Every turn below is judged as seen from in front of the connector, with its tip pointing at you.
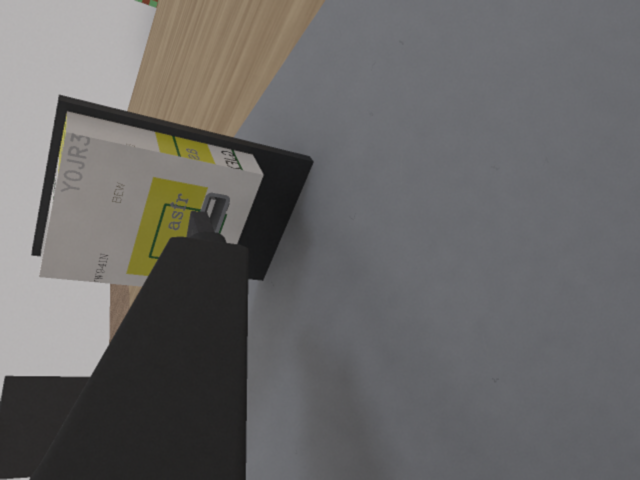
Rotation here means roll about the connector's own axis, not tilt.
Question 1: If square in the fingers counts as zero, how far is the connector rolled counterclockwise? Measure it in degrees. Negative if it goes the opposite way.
5
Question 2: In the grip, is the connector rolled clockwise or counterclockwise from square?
Counterclockwise
